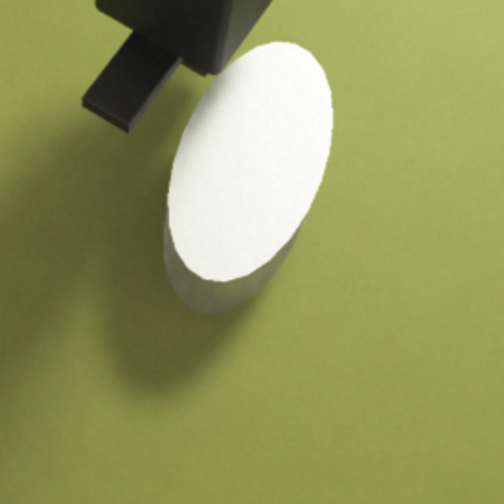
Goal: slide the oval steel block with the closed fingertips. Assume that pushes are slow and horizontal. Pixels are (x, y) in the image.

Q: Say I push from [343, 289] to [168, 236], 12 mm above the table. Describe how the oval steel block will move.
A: It slides, and turns clockwise by about 50° (seen from above).
